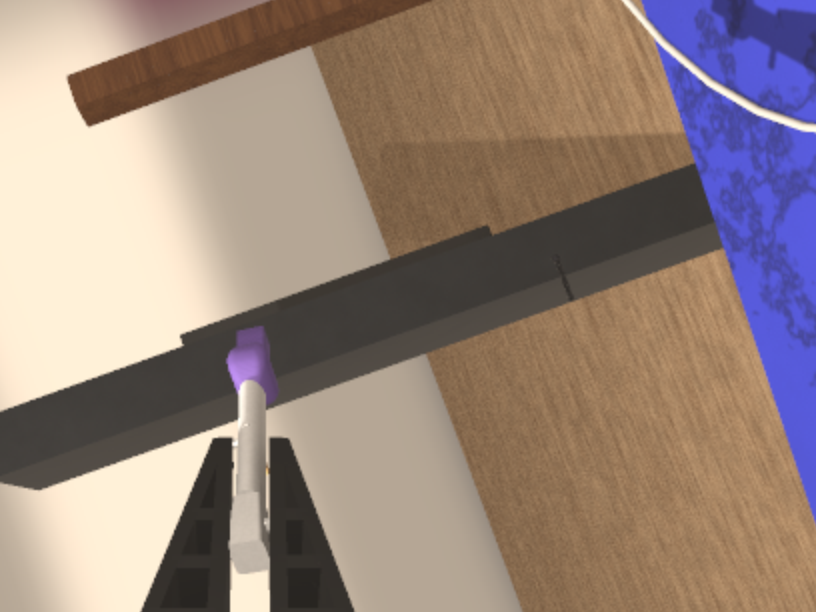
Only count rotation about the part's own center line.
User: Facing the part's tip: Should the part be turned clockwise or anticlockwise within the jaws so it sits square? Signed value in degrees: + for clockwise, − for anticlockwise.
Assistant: -15
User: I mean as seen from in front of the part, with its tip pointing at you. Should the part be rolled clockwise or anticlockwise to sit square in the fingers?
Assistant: Anticlockwise
